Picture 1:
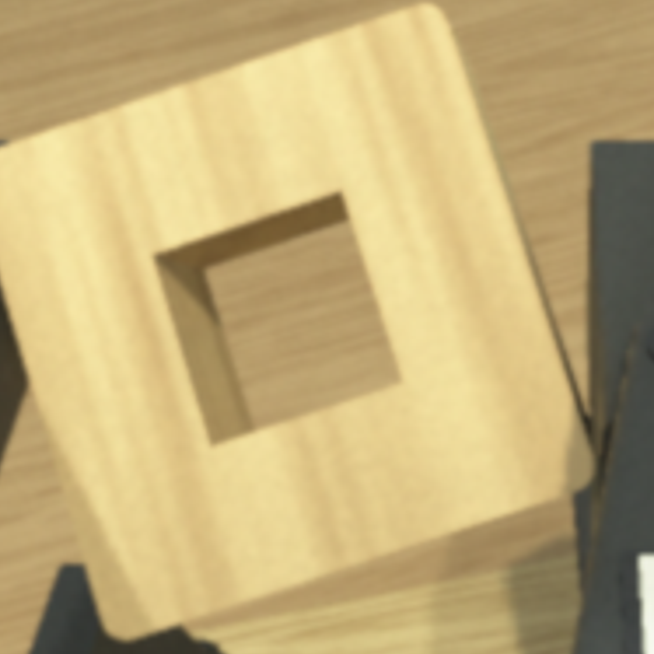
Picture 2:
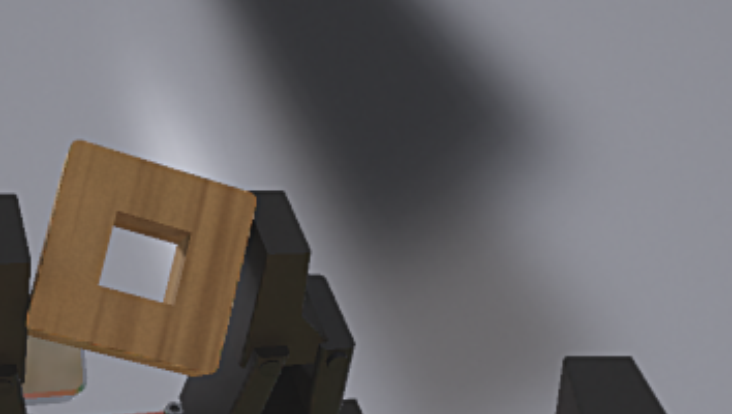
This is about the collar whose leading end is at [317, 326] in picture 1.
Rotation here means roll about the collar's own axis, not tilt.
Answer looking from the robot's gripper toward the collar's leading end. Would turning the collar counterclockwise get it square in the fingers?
no
